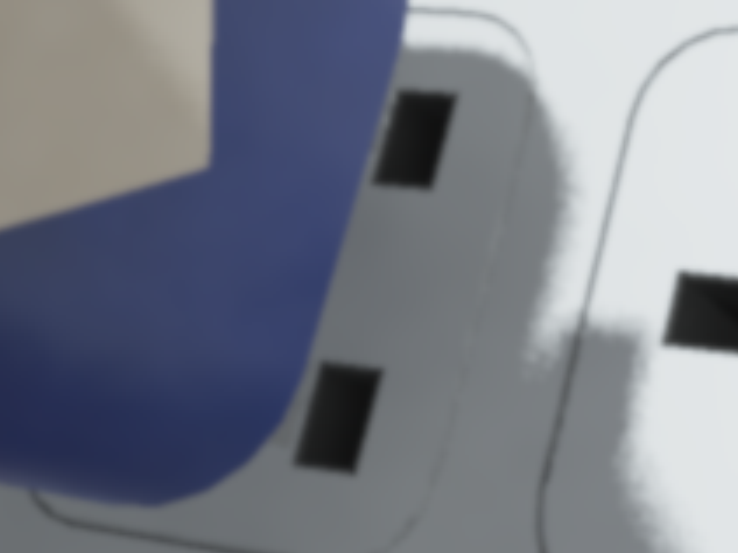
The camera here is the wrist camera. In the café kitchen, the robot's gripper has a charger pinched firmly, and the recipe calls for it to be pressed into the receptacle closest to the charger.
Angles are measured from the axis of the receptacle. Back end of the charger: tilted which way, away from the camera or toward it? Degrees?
Toward the camera, 9°
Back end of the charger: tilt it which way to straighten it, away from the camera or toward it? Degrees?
Away from the camera, 9°
